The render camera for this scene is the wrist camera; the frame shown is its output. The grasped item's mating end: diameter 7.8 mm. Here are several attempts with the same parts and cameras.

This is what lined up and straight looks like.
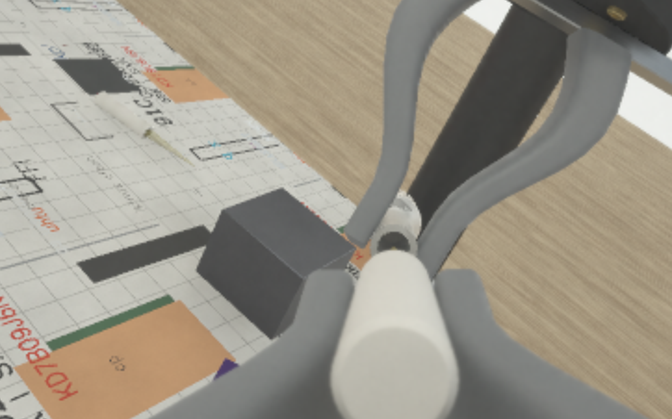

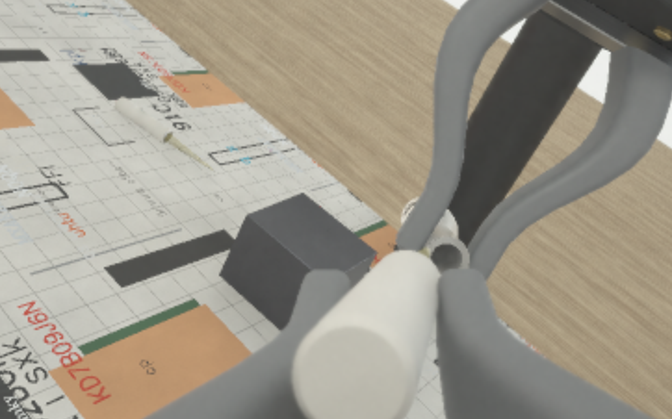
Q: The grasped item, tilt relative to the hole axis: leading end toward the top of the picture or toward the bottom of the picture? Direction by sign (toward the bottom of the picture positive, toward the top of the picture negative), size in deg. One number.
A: 0

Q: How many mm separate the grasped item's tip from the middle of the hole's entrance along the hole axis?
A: Unclear from nearly end-on: roughly 7 to 27 mm. A side view would settle it.

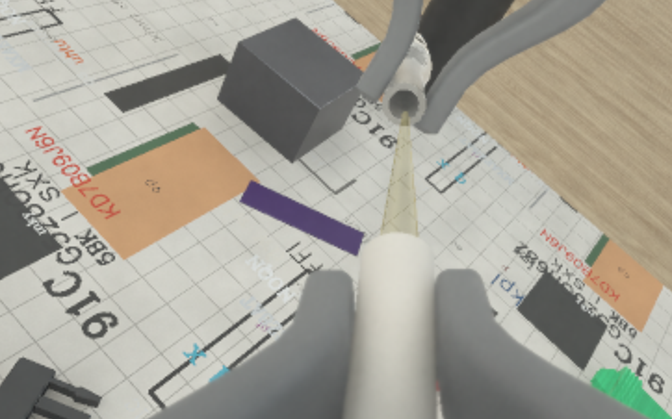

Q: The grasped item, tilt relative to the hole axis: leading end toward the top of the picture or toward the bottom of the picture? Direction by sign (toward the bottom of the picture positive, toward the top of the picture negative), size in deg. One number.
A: -18

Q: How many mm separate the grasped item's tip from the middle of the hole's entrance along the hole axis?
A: Unclear from nearly end-on: roughly 25 to 45 mm. A side view would settle it.

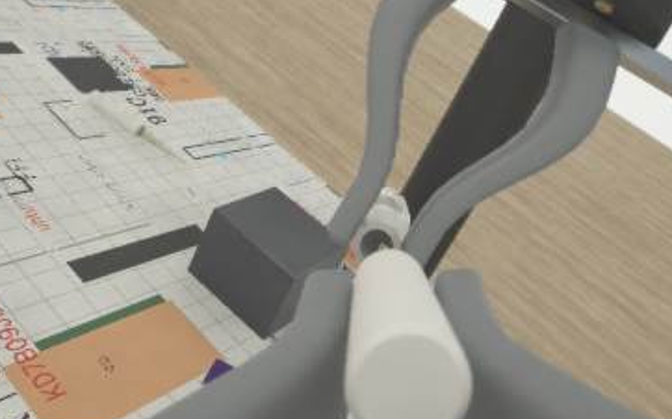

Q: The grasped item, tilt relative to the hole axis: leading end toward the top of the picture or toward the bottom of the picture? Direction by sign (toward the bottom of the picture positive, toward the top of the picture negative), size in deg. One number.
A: -1

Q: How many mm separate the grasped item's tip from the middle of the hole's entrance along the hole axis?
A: Unclear from nearly end-on: roughly 0 to 15 mm. A side view would settle it.

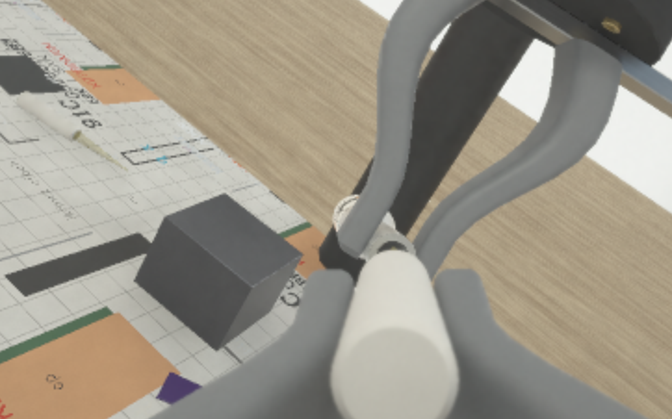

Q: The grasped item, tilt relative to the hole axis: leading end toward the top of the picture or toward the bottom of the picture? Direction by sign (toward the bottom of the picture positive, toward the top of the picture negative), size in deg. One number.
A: 0

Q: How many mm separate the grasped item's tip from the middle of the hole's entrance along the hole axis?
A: Unclear from nearly end-on: roughly 0 to 17 mm. A side view would settle it.

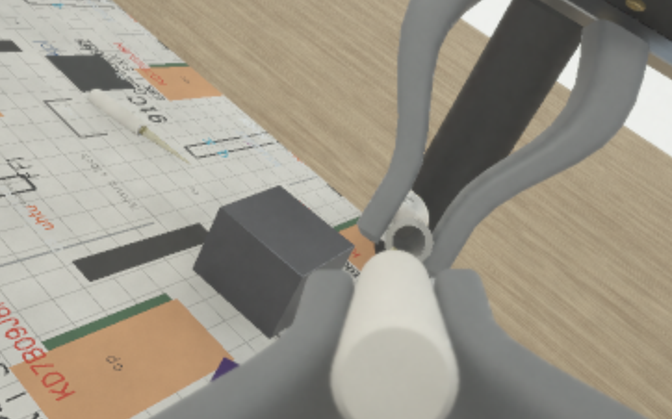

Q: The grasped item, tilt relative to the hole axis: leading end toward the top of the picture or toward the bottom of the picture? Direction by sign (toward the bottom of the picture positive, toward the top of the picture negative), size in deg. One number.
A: 0

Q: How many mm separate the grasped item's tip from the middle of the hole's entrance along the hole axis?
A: Unclear from nearly end-on: roughly 0 to 16 mm. A side view would settle it.

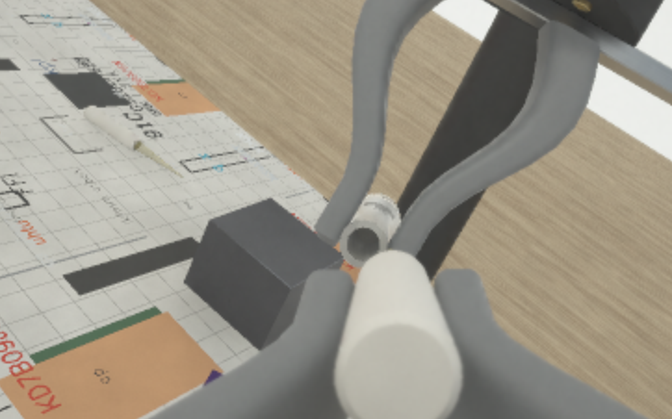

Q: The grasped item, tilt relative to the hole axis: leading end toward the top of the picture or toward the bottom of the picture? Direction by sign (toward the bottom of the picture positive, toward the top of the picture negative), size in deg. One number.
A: -1

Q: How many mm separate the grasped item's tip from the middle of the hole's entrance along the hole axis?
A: Unclear from nearly end-on: roughly 0 to 17 mm. A side view would settle it.

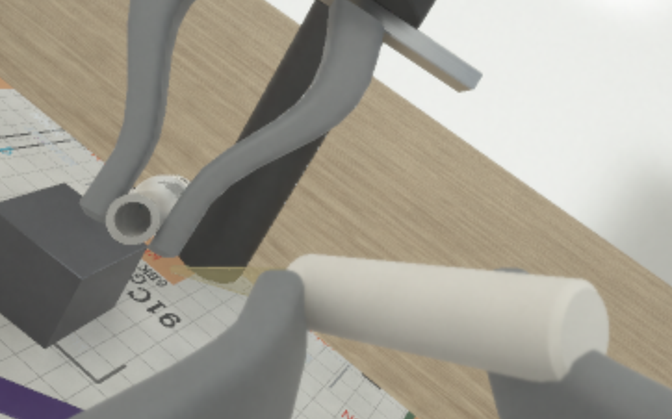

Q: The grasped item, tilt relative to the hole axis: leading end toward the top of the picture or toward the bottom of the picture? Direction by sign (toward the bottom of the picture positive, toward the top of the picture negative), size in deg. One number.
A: +2

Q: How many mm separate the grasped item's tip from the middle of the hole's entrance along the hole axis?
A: Unclear from nearly end-on: roughly 8 to 27 mm. A side view would settle it.
